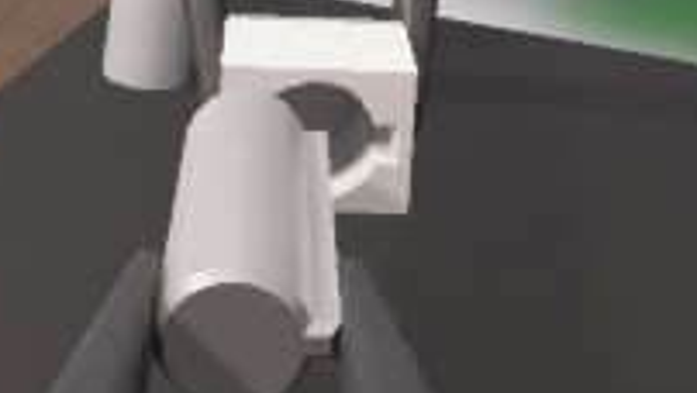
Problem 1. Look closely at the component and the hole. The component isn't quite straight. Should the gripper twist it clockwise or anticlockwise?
clockwise

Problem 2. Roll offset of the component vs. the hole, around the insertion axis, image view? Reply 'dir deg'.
ccw 3.1

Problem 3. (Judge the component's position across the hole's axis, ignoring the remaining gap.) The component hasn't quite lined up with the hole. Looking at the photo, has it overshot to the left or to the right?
It has overshot to the left.

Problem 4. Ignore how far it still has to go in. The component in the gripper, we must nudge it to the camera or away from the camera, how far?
Away from the camera, 2.5 mm.
